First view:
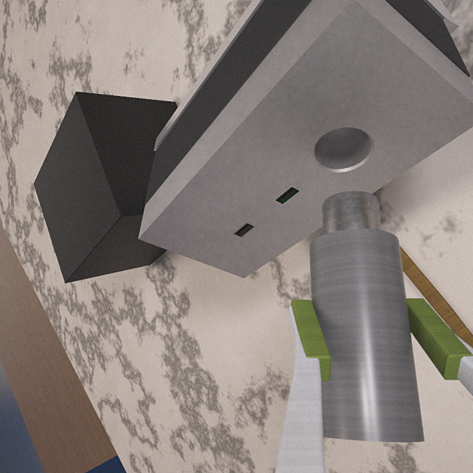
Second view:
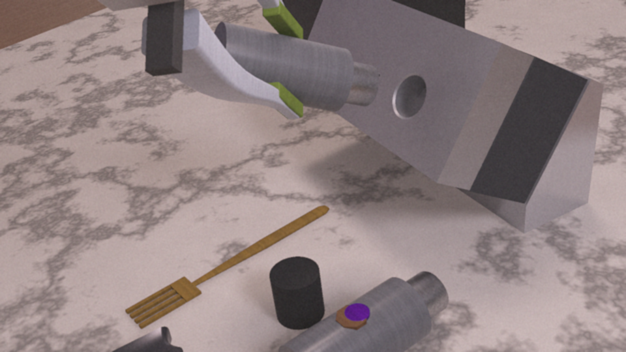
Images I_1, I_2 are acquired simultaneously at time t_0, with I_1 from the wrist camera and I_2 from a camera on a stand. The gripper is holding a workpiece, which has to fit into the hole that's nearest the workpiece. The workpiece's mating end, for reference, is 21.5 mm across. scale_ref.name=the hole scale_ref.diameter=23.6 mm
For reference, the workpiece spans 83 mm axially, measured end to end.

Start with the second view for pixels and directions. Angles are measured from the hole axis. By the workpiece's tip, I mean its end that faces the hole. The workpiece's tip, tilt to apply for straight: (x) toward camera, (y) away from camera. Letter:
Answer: y

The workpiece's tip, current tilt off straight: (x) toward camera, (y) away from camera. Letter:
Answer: x

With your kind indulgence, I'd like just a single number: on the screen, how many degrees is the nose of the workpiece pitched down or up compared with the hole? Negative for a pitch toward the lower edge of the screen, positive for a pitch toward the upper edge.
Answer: +6°

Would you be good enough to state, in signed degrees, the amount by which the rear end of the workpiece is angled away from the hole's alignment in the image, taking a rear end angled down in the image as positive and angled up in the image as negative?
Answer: +6°

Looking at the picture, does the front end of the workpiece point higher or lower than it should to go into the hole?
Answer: higher

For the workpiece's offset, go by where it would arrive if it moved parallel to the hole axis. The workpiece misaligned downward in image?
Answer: Yes

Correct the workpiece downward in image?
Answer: No

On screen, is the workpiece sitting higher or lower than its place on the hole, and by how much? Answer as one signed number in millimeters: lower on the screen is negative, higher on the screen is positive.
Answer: -2 mm

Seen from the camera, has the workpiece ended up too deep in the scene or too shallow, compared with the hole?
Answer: Too deep
